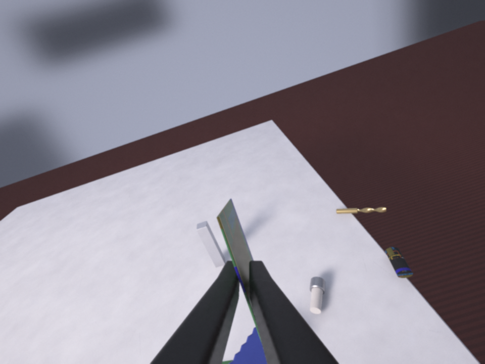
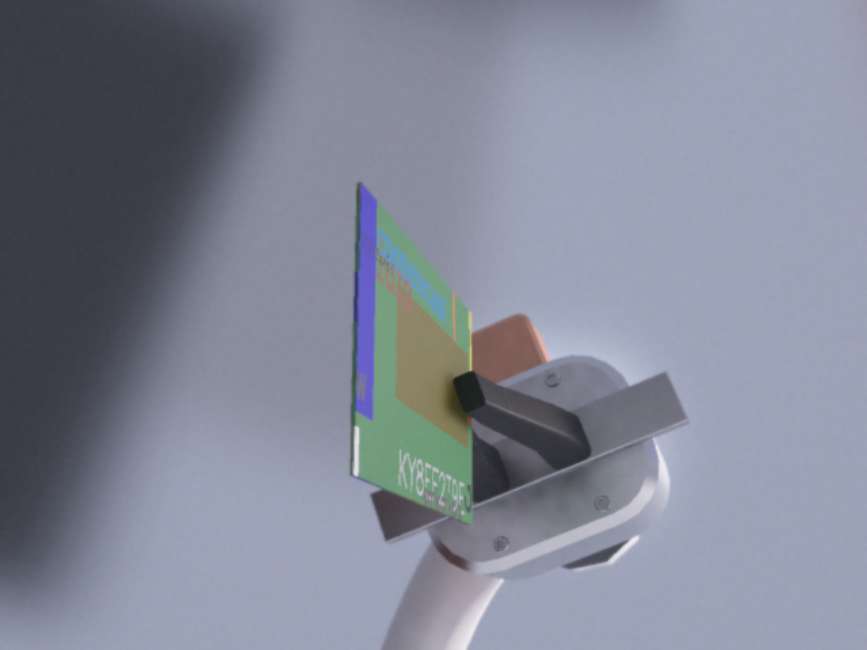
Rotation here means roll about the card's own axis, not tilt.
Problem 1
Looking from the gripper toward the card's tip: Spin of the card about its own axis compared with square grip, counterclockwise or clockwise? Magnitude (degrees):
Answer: 20° counterclockwise

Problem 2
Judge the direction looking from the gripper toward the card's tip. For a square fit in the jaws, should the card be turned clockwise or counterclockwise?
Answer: clockwise

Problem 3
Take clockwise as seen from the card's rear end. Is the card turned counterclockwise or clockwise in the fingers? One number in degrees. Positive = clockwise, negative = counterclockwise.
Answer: -20
